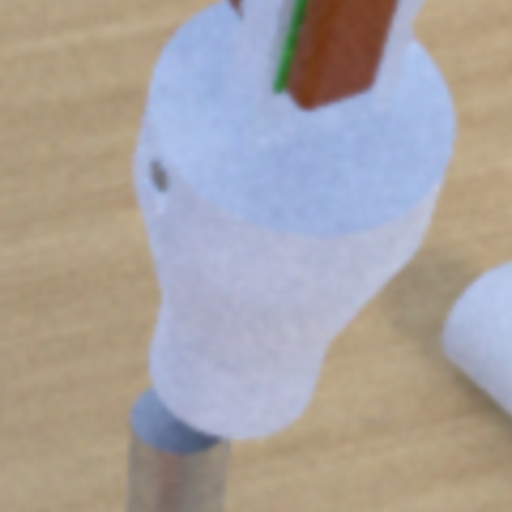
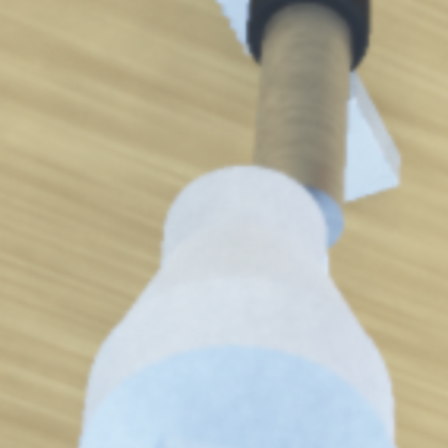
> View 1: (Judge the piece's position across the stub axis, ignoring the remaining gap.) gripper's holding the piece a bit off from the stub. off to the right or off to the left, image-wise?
to the right

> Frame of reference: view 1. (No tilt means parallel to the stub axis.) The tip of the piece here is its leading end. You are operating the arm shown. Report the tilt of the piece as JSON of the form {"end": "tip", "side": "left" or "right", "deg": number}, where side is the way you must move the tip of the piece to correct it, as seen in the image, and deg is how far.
{"end": "tip", "side": "right", "deg": 6}

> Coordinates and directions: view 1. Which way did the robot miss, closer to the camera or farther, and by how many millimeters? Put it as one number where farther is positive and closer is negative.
+2.4 mm

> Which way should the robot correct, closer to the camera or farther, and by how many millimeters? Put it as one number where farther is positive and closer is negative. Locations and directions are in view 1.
-2.4 mm

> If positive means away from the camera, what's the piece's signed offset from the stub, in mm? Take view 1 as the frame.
+2.4 mm

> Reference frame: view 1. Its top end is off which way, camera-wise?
Toward the camera.

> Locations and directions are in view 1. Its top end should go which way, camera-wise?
Away from the camera.
